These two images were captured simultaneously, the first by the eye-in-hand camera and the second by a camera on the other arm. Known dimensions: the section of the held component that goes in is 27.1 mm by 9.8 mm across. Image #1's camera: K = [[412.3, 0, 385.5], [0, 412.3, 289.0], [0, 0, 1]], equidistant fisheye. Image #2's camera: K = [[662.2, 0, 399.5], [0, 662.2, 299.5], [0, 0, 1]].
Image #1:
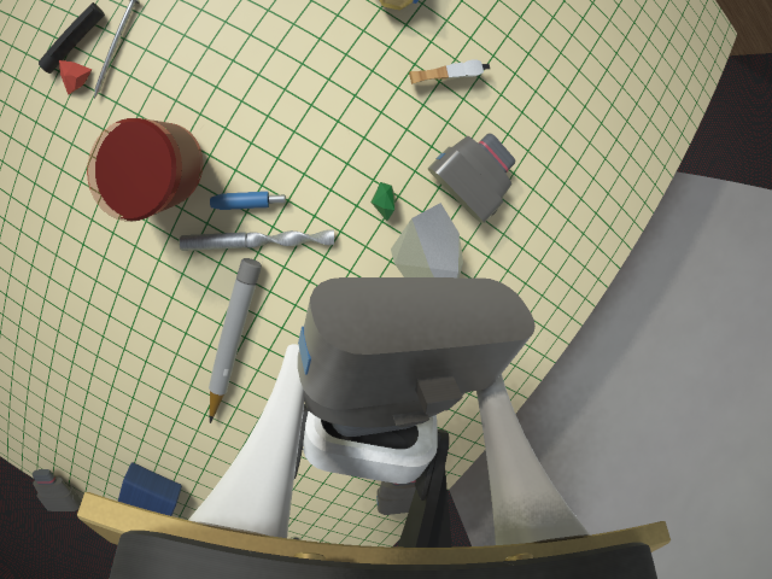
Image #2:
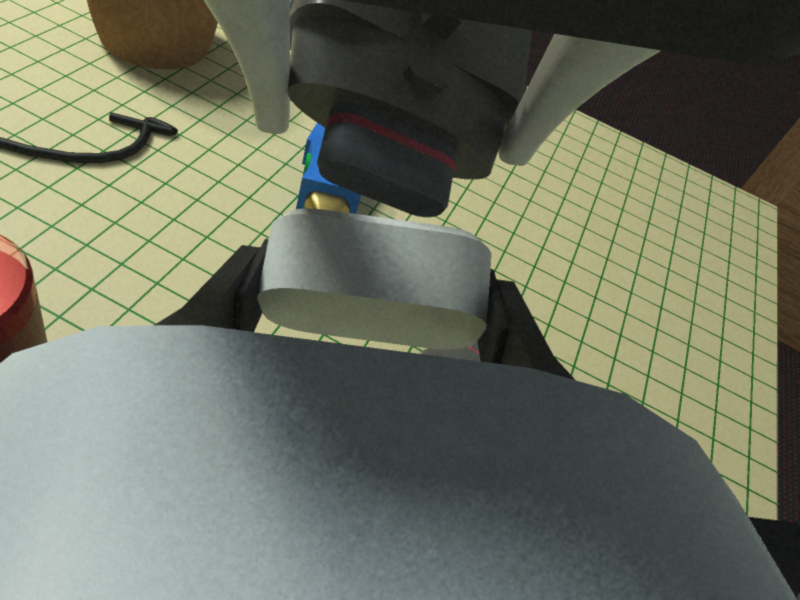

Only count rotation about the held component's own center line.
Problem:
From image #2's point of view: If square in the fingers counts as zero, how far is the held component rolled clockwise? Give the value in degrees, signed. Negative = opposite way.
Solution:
18

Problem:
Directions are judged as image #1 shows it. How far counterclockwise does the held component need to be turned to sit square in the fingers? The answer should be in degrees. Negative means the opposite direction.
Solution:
-18

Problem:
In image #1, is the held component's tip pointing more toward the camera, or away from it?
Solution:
away

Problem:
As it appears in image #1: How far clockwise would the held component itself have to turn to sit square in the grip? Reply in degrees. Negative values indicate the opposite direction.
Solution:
18

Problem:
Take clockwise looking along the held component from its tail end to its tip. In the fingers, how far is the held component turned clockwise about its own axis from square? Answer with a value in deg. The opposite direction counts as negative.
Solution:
-18
